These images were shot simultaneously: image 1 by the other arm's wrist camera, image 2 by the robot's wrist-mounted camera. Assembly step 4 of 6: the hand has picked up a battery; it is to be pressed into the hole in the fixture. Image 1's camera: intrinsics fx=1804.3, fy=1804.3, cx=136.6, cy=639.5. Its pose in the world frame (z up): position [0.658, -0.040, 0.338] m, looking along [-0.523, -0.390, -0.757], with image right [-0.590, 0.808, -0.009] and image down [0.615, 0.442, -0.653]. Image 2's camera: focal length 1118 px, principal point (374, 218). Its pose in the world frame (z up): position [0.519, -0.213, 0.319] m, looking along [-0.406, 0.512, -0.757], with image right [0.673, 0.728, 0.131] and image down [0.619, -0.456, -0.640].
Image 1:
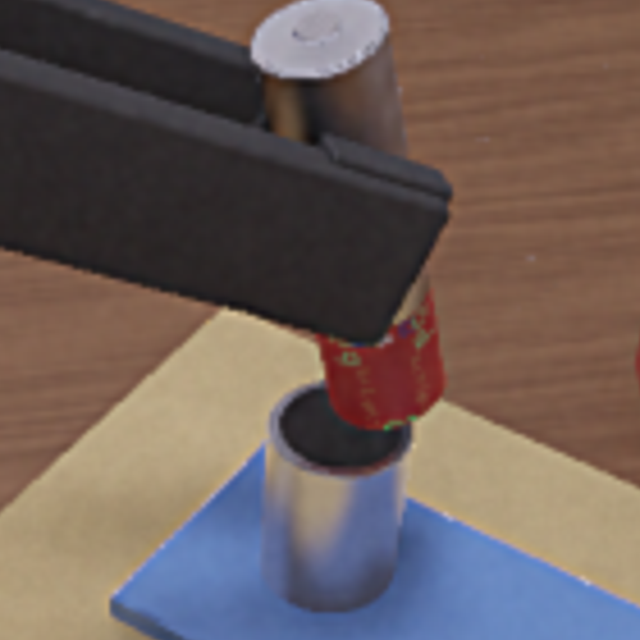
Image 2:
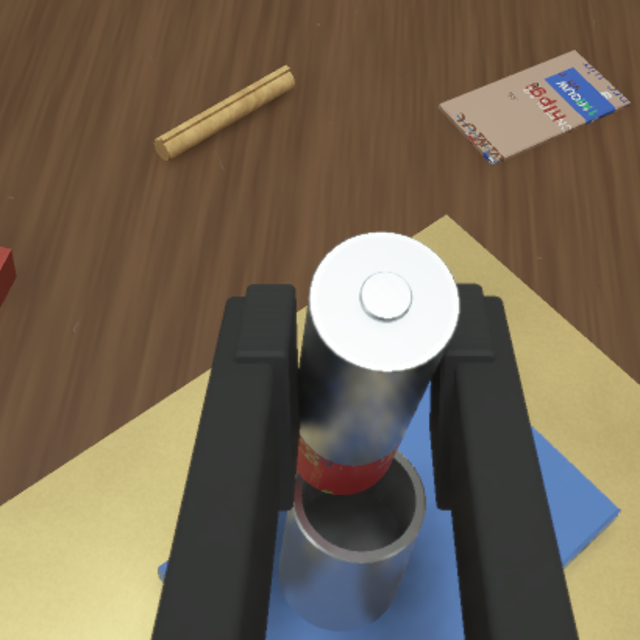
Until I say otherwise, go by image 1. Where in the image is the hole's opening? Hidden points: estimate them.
(341, 426)
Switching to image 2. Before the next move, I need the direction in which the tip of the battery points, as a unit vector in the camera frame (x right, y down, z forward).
[-0.11, 0.44, 0.89]
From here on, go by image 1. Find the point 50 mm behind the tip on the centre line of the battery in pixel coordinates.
(336, 127)
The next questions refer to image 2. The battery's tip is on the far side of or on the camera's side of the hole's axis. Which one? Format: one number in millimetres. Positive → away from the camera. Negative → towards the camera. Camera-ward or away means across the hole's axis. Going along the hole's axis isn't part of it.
7
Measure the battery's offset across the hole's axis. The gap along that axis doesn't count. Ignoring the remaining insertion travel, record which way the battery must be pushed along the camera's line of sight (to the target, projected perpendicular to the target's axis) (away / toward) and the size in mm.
Toward, 7 mm
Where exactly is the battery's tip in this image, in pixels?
(341, 442)
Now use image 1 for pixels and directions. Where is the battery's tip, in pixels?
(387, 389)
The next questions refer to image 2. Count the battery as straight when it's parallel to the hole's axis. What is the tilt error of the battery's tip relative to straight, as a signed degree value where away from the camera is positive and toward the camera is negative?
+14°
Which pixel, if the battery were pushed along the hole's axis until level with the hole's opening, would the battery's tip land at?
(339, 451)
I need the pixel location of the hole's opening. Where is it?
(359, 496)
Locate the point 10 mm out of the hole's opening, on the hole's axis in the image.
(366, 468)
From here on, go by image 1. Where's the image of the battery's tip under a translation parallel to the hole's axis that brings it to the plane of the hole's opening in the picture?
(385, 404)
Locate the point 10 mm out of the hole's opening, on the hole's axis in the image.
(346, 377)
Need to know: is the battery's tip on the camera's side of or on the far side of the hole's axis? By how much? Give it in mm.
far side, 6 mm
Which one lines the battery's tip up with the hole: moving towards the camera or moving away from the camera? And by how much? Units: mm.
towards, 6 mm
